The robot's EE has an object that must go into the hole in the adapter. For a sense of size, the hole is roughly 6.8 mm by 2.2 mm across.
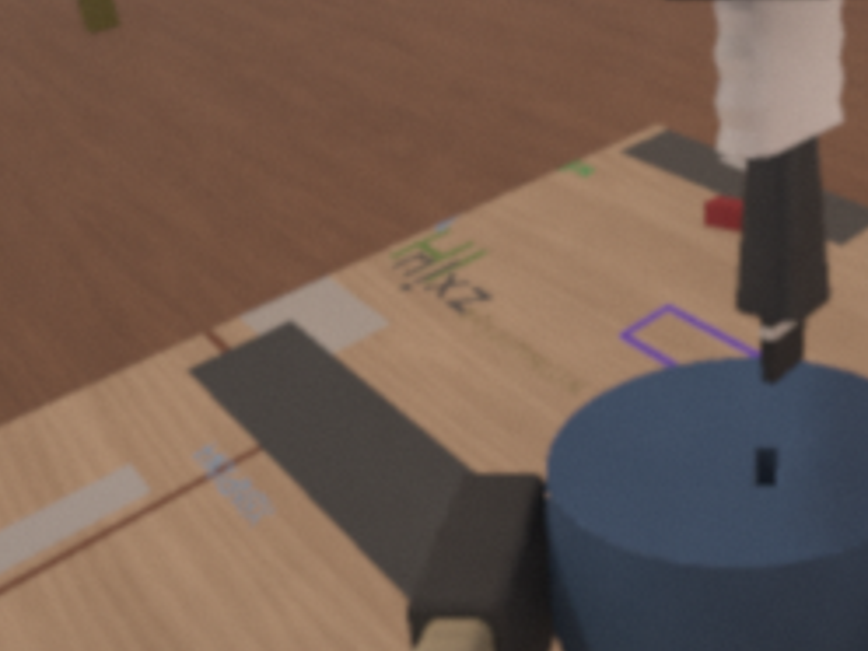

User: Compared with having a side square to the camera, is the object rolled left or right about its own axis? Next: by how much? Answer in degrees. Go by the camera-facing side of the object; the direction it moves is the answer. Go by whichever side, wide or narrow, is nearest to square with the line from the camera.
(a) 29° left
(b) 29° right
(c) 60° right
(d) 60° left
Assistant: a

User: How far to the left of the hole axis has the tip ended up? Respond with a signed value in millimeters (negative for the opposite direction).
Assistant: -1.6

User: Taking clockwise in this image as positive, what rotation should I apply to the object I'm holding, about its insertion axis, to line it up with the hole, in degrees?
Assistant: -28°

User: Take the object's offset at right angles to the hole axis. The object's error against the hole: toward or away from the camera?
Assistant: Toward

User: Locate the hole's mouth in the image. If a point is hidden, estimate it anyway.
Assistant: (766, 464)

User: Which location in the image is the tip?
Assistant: (783, 370)

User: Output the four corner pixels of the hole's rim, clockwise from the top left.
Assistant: (756, 445), (778, 445), (777, 484), (753, 484)

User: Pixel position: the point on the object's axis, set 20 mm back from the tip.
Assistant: (783, 154)

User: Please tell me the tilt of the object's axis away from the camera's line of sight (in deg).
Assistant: 63

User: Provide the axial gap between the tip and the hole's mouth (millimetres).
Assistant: 11.5

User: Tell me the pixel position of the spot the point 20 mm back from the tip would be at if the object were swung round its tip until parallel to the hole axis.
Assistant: (783, 153)

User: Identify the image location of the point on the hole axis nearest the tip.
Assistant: (766, 351)

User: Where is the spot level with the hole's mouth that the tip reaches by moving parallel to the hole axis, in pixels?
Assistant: (783, 487)

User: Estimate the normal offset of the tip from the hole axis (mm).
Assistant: 4.3
